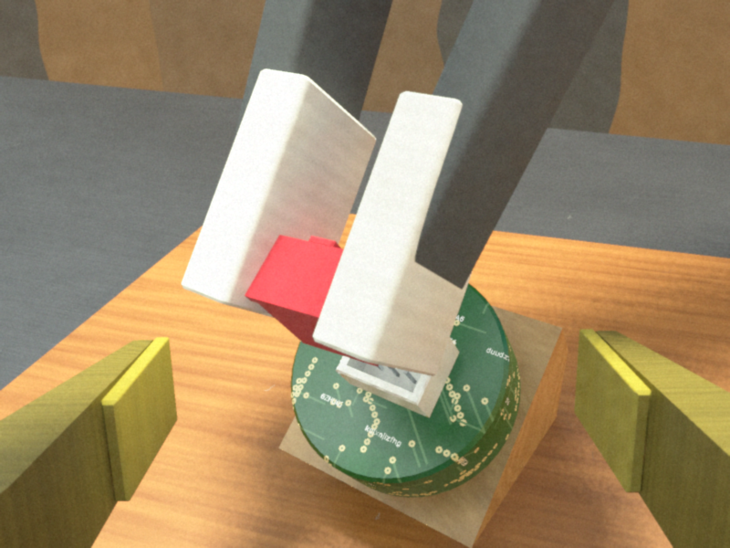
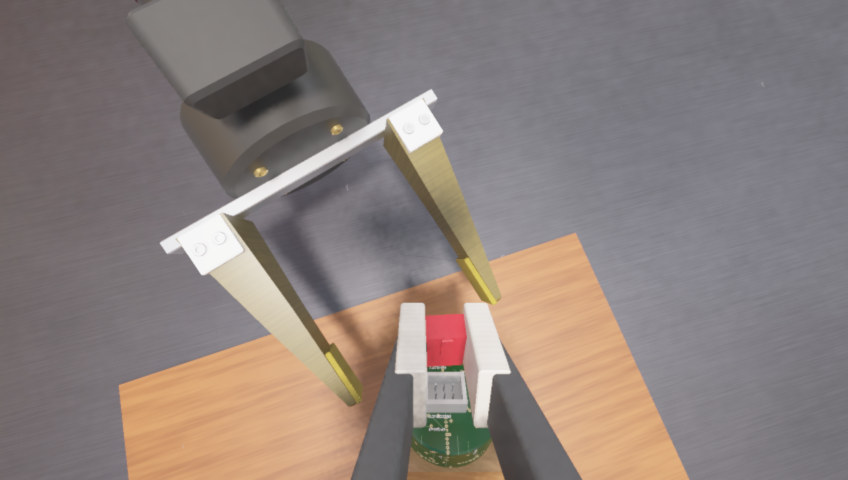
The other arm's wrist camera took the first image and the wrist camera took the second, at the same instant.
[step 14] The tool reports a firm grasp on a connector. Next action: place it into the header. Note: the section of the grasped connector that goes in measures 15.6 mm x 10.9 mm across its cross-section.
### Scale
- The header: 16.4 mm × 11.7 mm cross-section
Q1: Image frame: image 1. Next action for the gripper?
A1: Roll the connector 4 deg clockwise, as seen from its back end. Shift the connector 3.7 mm up in the image. Then guide it straight in.
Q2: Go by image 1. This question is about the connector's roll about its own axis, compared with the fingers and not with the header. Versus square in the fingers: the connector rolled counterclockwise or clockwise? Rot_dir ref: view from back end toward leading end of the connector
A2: Counterclockwise
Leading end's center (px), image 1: (352, 327)
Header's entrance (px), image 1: (390, 353)
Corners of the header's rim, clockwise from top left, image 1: (370, 317), (437, 341), (412, 392), (346, 365)
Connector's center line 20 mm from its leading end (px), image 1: (305, 277)
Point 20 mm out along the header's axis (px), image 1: (357, 314)
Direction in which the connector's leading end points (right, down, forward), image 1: [0.34, 0.45, 0.82]
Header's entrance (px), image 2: (444, 386)
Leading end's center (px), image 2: (442, 354)
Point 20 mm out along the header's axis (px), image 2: (447, 364)
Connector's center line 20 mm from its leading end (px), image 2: (445, 327)
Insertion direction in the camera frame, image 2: [0.00, 0.78, 0.62]
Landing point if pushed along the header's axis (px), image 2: (440, 380)
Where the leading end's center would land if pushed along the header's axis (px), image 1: (391, 370)
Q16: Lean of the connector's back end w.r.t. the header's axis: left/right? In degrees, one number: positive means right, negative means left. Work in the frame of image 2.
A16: 0
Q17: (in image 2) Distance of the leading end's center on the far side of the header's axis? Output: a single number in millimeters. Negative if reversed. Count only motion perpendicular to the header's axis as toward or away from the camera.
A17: +2.9
